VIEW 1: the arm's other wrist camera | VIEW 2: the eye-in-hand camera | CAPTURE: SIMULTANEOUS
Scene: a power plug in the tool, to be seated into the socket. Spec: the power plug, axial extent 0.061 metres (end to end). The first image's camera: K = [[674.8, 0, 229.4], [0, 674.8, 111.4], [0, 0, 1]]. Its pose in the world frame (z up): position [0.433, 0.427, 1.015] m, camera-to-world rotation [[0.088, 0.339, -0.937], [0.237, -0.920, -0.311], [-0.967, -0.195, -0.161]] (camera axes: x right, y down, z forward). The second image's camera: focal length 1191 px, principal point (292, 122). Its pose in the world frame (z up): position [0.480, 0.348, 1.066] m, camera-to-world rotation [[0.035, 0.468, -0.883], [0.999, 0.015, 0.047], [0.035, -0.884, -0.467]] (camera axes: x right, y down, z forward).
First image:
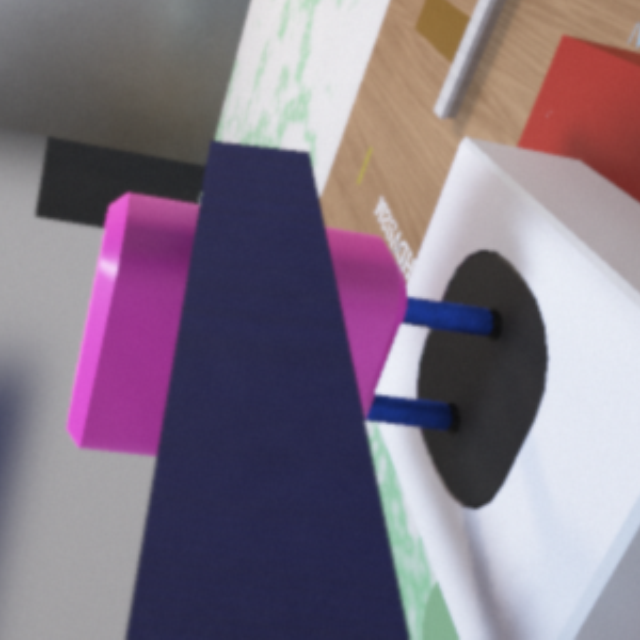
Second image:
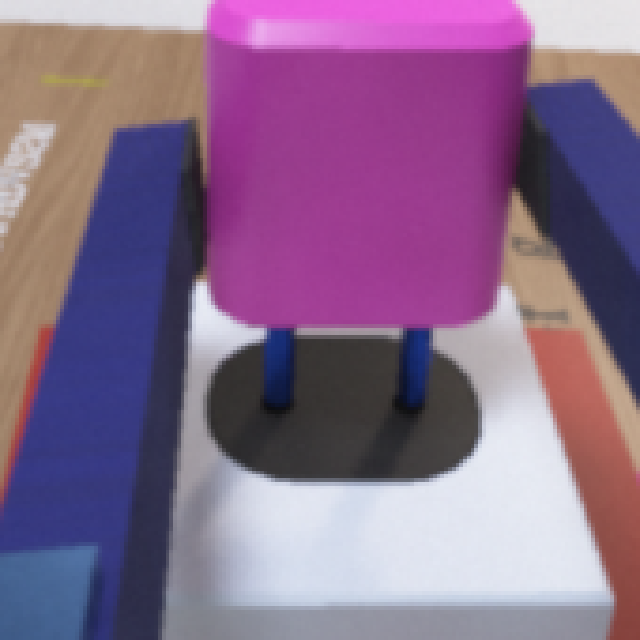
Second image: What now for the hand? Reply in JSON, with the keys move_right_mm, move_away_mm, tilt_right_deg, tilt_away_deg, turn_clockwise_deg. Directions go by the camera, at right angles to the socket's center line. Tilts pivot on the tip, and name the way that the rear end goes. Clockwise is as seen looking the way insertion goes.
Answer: {"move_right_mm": -0.2, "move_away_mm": -0.1, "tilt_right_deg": 0, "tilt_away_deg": 0, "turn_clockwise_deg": 0}
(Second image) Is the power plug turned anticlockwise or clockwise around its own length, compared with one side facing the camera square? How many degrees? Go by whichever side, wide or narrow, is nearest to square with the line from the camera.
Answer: 7° anticlockwise
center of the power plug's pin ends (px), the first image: (466, 371)
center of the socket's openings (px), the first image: (472, 373)
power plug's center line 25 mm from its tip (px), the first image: (319, 350)
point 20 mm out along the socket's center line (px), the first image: (356, 356)
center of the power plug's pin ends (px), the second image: (345, 397)
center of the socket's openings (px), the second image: (343, 403)
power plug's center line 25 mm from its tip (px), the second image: (354, 251)
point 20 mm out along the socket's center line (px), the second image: (351, 289)
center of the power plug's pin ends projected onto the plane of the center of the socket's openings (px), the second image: (344, 403)
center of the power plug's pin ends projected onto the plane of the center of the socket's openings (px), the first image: (472, 371)
